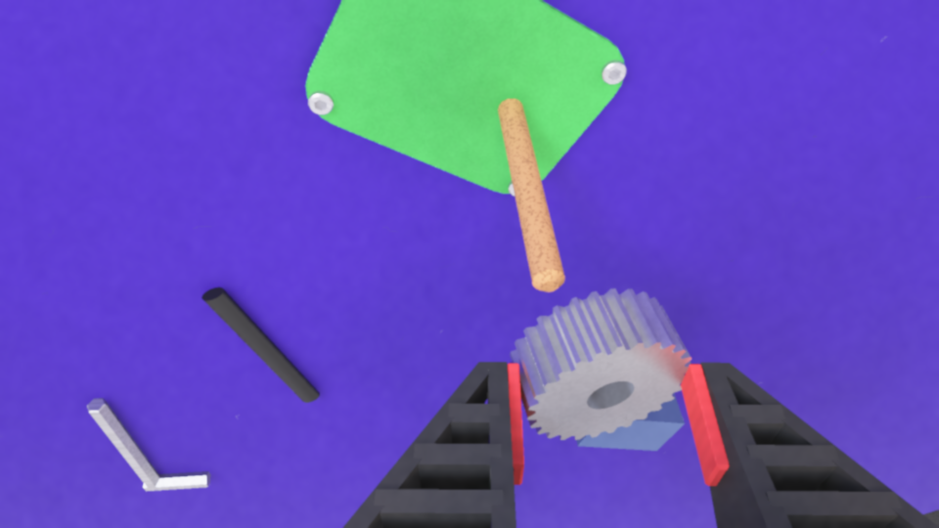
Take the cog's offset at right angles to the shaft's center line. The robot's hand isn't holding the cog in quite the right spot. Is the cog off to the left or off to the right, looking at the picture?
It's off to the right.

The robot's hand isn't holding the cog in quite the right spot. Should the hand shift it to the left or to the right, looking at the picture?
It should shift it to the left.

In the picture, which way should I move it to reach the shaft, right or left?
left

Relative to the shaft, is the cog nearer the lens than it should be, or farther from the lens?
Farther

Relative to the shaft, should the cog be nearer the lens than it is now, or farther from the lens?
Nearer

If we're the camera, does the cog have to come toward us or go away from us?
toward us

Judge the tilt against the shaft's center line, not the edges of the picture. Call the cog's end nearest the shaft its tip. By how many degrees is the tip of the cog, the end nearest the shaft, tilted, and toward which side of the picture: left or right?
8° to the left

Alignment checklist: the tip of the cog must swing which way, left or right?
right

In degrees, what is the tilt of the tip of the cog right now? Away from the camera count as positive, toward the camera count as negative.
-3°
